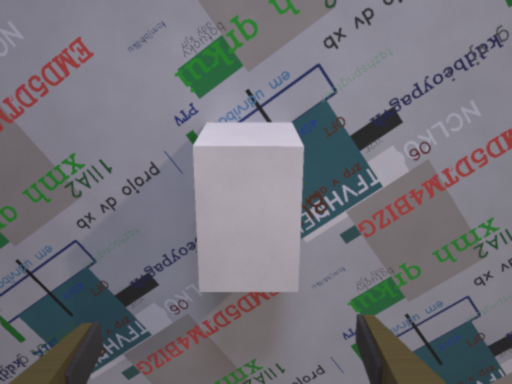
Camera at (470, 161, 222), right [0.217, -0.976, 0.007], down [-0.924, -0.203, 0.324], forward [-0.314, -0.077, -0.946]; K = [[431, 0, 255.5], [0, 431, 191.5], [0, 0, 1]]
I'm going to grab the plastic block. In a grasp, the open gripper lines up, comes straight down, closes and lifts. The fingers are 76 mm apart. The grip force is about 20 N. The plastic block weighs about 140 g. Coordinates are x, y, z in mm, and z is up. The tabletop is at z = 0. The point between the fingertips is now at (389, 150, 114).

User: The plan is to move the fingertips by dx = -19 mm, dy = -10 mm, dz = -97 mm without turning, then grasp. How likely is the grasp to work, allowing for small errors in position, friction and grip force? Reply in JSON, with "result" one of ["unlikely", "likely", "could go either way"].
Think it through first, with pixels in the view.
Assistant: Open fingertips: (178, 249) and (322, 245)
Their height above the table: 17 mm
Way in: clear.
The fingers overlap it by 38 mm from their tips.
Width at the pads: 43 mm
Once gripped, the pads press on it head-on.
Weight: about 140 g
Center of mass: (249, 201), 32 mm horizontally from the middle of where it's gripped
The pads can hold that.
Answer: {"result": "likely"}
